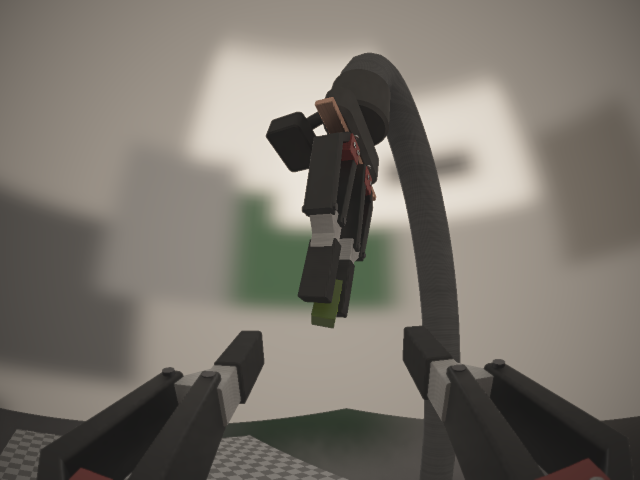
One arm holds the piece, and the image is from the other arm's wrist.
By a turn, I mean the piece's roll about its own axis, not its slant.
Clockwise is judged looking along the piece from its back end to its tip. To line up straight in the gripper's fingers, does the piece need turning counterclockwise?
No

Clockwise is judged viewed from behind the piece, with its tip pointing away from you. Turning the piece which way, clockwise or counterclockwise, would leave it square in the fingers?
Clockwise

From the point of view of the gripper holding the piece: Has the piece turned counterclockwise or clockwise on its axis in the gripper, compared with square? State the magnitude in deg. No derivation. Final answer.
22° counterclockwise
